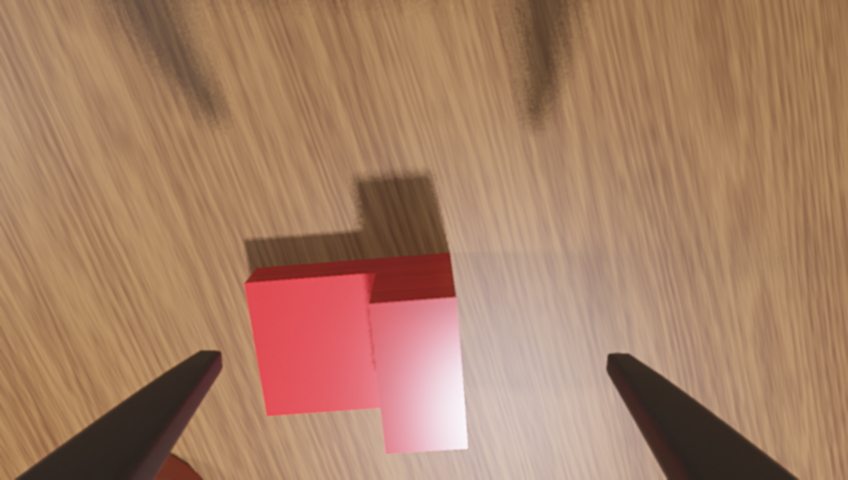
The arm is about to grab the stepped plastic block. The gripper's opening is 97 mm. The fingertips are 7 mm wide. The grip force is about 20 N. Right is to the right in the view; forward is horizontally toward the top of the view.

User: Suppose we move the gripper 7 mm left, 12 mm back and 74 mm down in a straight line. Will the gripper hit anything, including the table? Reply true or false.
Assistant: true
